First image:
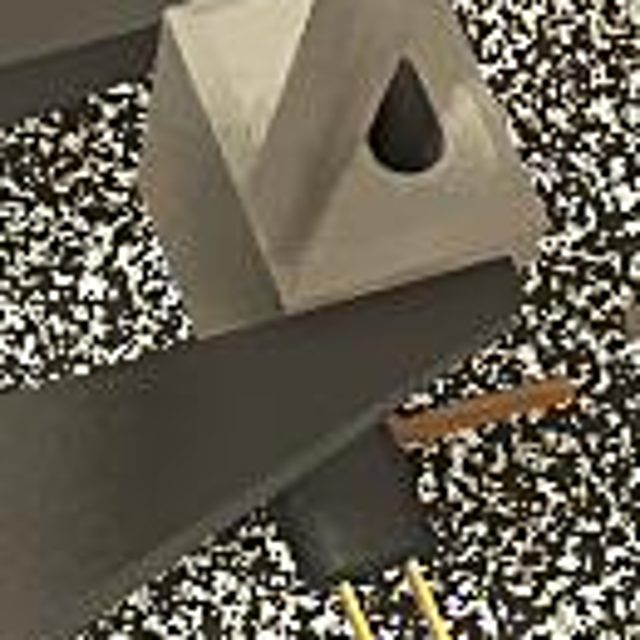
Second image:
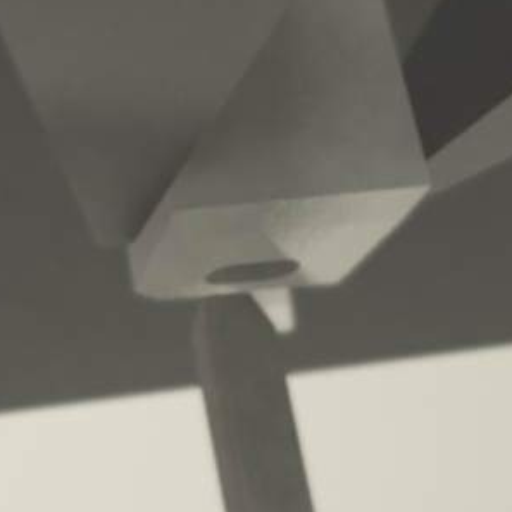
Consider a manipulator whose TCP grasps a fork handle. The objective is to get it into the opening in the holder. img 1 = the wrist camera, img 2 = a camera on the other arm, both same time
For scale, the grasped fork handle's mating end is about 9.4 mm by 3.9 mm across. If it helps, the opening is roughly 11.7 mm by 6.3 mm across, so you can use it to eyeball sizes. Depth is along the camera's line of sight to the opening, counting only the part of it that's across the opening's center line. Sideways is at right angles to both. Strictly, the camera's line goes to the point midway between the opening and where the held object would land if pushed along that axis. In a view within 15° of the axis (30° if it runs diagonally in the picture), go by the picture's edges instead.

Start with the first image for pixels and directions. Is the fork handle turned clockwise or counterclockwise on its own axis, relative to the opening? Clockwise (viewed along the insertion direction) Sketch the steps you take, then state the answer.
Across its leading end, its midline runs from (261, 230) to (290, 227)
Matched to the opening, that would run from (261, 233) to (289, 225)
So it's rolled about 11° clockwise
Answer: clockwise
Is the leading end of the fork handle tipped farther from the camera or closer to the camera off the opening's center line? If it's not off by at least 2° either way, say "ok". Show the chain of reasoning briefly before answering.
Leading end at (275, 229)
30 mm back along its center line: (334, 81)
If it were straight, that would be at (320, 96)
The difference has a component of 19.4 px farther from the camera
At about 13.34 px/mm, that's 19.4 / 13.34 = 1.5 mm
Its rear end leans asin(1.5 / 30) = 3° that way, so its leading end points closer to the camera
Answer: closer
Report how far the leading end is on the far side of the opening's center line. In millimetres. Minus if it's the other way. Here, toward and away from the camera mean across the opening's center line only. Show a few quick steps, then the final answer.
The first image: leading end at (275, 229), opening at (393, 111)
The second image: leading end at (226, 297), opening at (252, 272)
Let g be the gap along the axis, d the offset away from the first image's camera, and s the offset to the right in the first image
s ≈ -5.4 mm
In the first image it looks -12.2 mm out along the axis: 0.38 g + 0.93 d + 0.03 s = -12.2
In the second image it looks 1.9 mm out along the axis: 0.94 g + 0.31 d + 0.17 s = 1.9
Solving: g = 8.4 mm, d = -16.4 mm
Answer: -16.4
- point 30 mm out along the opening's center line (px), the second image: (299, 507)
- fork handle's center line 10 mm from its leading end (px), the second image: (244, 386)
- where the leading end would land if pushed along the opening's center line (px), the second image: (212, 225)
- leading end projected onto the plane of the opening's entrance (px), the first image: (265, 260)
